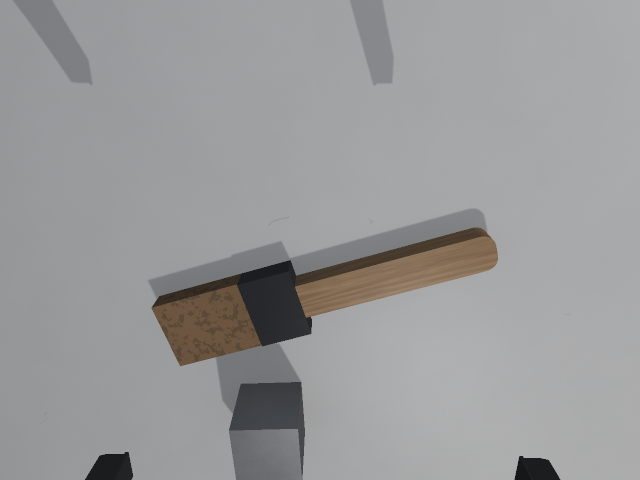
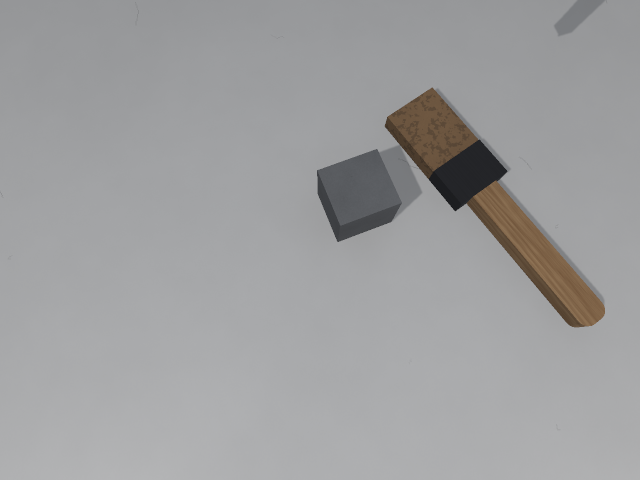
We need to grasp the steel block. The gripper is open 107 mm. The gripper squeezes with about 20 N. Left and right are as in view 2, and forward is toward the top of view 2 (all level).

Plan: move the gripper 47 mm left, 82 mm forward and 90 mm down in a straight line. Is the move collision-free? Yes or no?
Yes
